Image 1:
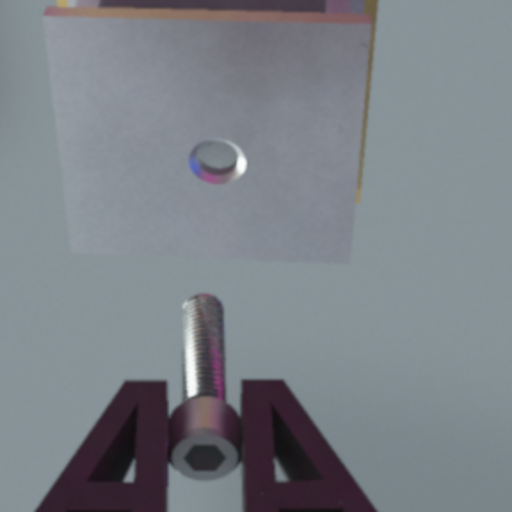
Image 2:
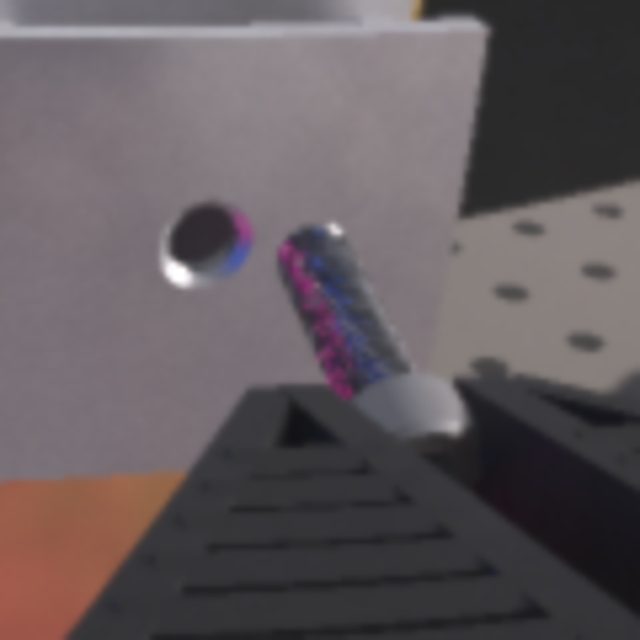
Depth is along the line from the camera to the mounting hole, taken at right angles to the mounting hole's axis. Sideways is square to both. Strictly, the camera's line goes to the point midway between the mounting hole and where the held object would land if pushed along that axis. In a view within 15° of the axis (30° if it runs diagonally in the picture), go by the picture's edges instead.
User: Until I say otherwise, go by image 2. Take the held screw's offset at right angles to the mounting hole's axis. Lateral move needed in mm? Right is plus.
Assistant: -5 mm
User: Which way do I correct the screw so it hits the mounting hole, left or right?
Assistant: left
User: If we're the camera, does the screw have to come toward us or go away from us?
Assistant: away from us
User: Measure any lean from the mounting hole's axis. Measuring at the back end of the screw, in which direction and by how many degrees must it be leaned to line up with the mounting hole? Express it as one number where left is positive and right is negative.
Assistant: -7°
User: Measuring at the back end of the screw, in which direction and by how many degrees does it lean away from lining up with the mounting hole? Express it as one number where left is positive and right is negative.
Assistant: +7°
